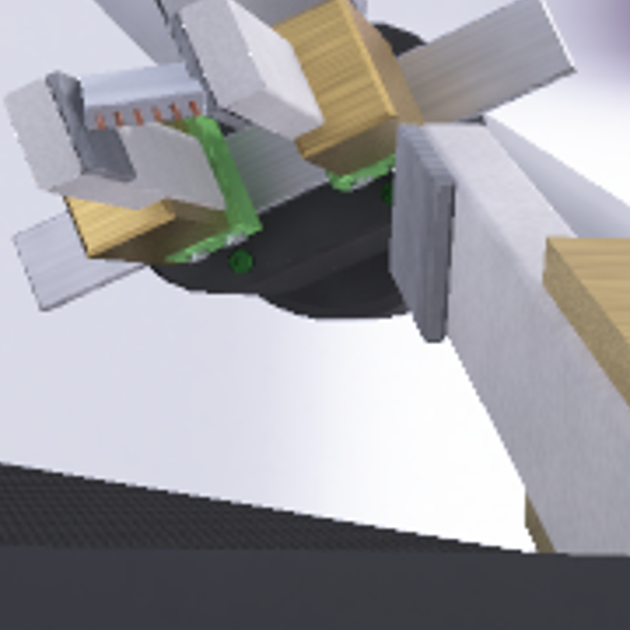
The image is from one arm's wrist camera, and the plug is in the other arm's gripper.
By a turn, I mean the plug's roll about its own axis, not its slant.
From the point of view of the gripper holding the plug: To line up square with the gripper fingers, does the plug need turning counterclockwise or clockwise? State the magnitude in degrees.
clockwise, 20.2 degrees

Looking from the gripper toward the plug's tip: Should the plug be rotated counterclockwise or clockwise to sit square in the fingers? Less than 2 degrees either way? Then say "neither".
clockwise

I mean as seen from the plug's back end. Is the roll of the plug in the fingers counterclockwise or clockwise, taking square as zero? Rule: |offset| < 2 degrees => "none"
counterclockwise
